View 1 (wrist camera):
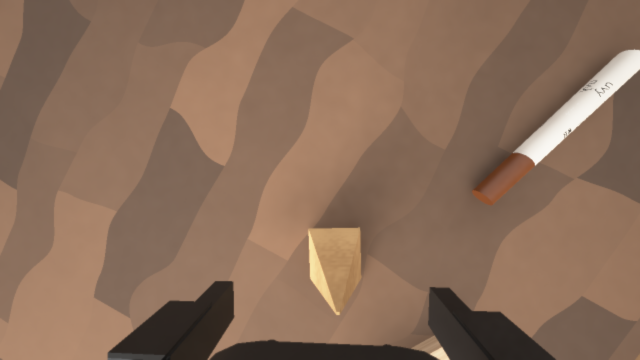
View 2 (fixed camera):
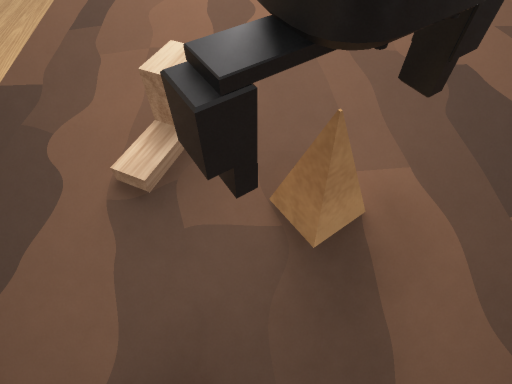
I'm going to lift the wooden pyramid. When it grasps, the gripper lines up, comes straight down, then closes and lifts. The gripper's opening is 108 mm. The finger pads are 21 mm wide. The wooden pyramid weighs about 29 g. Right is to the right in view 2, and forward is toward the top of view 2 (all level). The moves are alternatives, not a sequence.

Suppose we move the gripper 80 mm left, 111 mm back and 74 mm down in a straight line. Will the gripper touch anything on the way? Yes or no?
Yes

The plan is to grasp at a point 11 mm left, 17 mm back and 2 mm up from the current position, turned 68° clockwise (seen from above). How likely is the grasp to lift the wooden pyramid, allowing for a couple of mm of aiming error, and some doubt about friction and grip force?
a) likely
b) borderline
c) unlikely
c

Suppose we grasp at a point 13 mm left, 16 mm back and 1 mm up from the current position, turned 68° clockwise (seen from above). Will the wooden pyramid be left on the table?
Yes.

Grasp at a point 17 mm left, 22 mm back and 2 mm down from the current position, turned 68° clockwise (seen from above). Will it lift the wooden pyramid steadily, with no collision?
No.

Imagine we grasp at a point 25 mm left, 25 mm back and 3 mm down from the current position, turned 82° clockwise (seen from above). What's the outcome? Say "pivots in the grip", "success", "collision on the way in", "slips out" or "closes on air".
closes on air
